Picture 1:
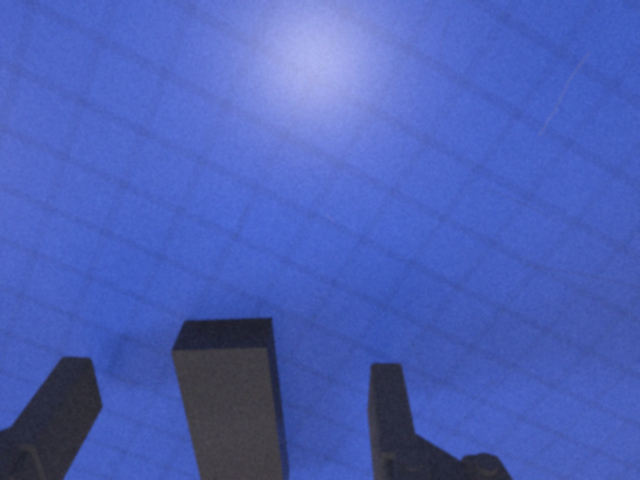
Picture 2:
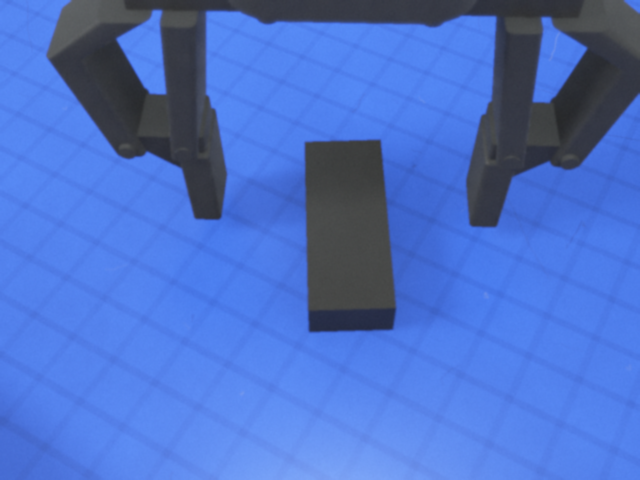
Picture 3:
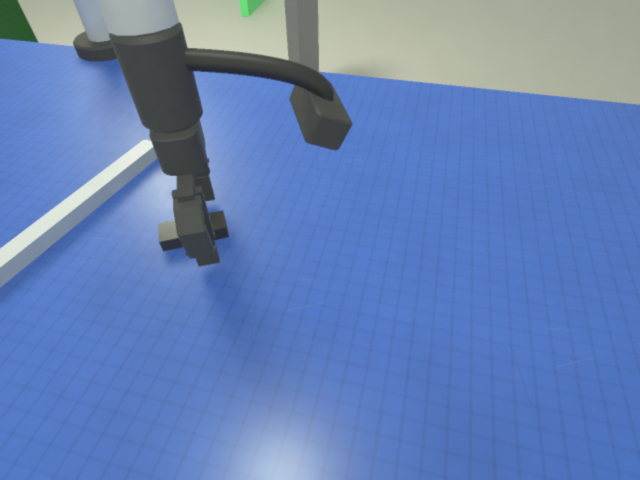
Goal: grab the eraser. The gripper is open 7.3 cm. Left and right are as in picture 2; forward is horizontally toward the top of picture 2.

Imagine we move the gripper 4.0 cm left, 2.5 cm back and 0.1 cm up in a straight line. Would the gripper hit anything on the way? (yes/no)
yes
